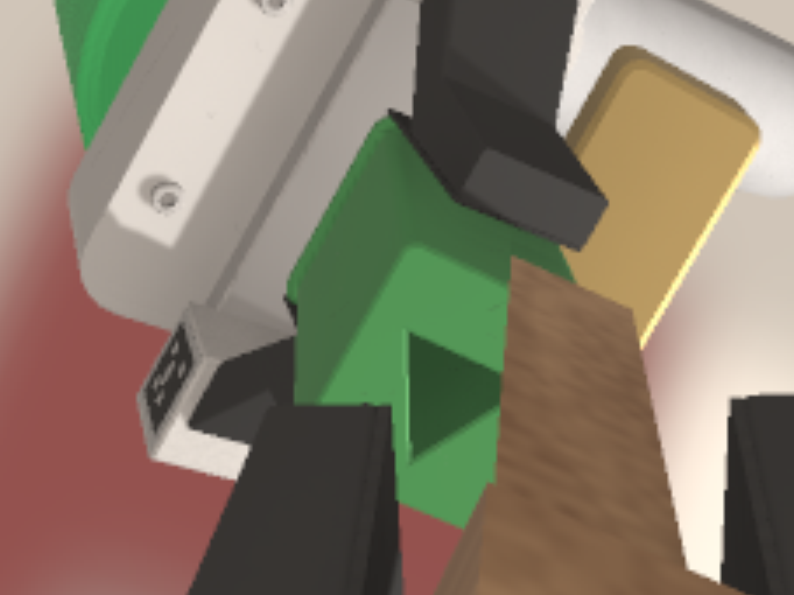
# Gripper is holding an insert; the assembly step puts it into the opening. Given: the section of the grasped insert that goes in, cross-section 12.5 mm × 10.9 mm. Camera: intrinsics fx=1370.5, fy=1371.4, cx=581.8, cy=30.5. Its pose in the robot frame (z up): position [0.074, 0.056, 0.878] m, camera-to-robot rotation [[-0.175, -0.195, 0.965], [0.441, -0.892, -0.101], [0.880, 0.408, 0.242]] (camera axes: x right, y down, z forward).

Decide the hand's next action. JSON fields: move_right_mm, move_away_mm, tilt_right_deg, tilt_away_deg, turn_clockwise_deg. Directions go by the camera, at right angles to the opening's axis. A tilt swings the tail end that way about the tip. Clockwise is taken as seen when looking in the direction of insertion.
{"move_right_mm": -12.3, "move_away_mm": 11.6, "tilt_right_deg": 7, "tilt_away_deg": 8, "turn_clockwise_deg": 4}
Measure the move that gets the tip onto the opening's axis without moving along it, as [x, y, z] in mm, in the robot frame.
[0.0, -16.8, -1.7]
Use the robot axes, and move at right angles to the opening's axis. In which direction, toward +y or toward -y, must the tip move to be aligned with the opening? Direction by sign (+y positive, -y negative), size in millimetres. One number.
-17
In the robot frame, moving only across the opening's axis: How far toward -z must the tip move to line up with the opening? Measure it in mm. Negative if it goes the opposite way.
2
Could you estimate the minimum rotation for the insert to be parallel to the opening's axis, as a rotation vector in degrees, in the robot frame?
[0, 10, 1]
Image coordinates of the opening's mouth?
[449, 394]
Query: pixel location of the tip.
[555, 315]
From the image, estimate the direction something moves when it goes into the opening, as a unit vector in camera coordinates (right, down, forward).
[-0.19, -0.20, 0.96]
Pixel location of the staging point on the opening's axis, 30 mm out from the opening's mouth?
[482, 555]
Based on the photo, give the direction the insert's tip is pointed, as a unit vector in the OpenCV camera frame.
[-0.03, -0.11, 0.99]
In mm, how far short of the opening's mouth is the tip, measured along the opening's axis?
14 mm
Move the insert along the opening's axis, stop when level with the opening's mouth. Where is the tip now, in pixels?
[533, 260]
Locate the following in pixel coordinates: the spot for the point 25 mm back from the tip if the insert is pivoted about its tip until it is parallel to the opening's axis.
[609, 444]
